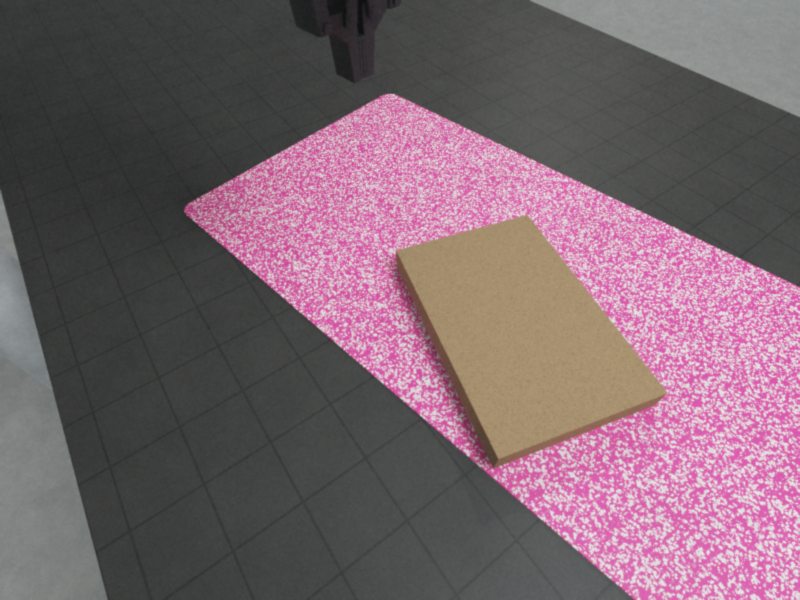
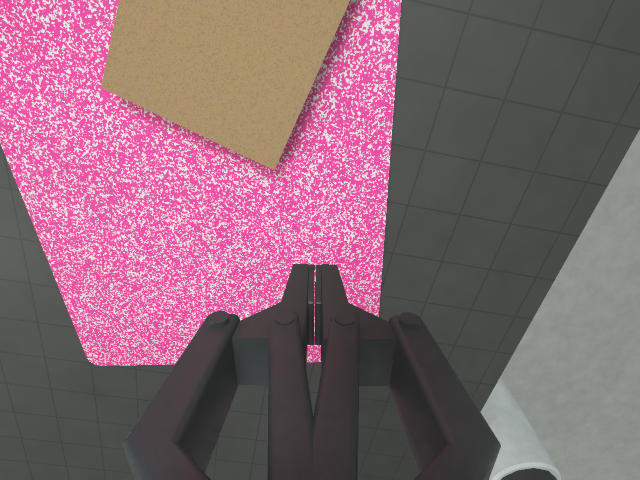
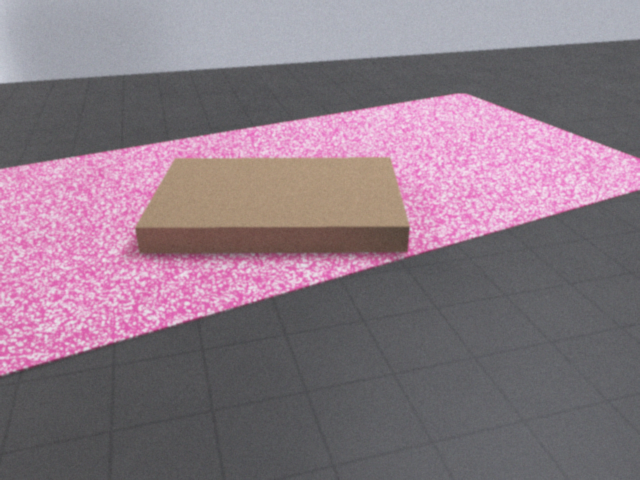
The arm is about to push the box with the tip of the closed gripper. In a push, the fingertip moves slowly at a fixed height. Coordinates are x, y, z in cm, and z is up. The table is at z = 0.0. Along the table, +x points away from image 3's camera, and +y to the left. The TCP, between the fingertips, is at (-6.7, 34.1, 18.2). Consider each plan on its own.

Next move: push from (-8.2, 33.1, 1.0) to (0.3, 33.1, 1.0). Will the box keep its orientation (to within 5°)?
No

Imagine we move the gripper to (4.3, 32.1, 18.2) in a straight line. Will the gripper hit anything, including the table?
No.

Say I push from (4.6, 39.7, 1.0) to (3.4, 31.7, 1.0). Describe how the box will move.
It slides along with almost no turn.
